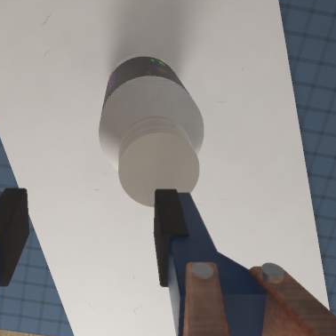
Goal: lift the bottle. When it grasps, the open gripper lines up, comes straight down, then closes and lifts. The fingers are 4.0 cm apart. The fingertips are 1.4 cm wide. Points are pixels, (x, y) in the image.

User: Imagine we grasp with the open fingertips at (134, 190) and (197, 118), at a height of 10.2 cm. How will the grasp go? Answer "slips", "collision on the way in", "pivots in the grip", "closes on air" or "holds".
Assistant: holds
